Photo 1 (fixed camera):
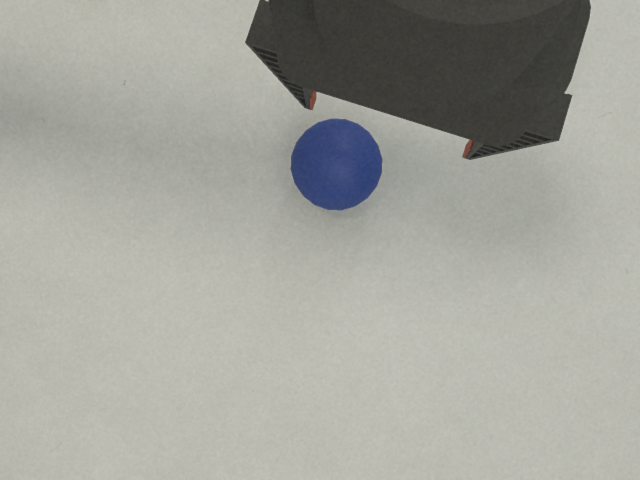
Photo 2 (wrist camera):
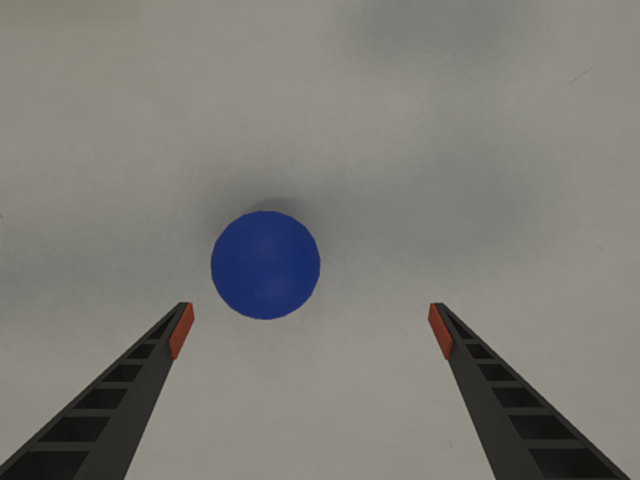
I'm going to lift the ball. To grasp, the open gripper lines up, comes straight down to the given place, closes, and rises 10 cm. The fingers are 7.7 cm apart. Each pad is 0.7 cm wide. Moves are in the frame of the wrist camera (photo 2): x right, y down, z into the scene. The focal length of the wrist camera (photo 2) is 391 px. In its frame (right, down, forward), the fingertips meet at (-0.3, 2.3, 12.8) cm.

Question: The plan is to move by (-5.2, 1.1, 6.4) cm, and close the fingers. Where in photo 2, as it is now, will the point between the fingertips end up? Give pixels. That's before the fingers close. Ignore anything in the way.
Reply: (208, 308)

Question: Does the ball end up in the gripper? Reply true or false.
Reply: false
